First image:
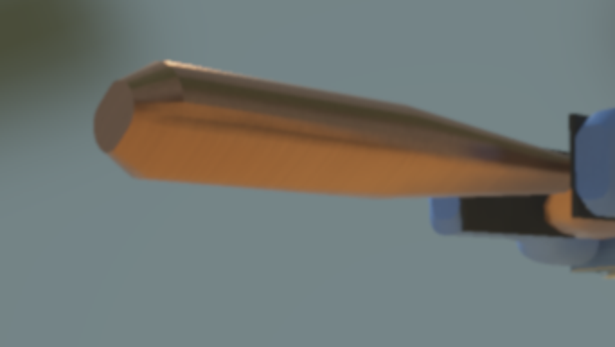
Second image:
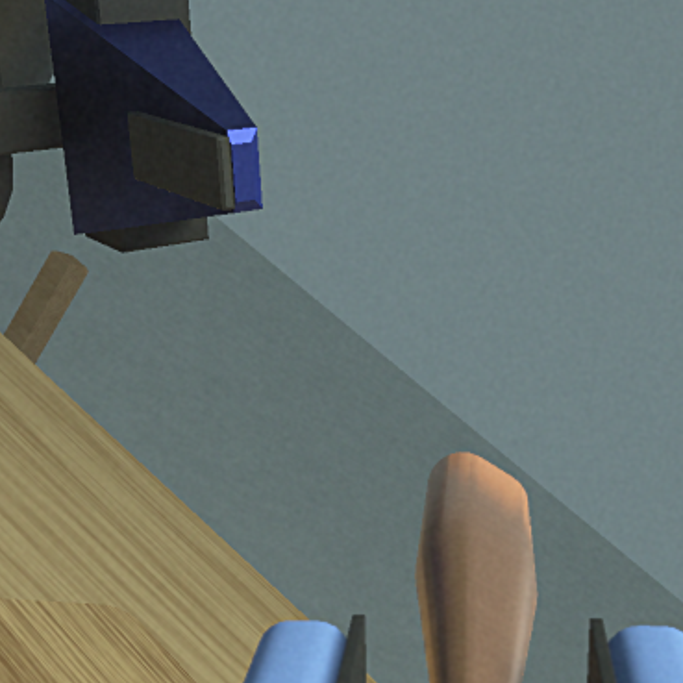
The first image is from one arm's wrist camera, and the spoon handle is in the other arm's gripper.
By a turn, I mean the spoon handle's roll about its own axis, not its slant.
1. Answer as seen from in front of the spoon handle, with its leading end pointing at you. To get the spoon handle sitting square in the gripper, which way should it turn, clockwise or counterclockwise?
Clockwise
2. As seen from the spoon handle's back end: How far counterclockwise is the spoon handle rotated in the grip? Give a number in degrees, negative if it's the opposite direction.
-32
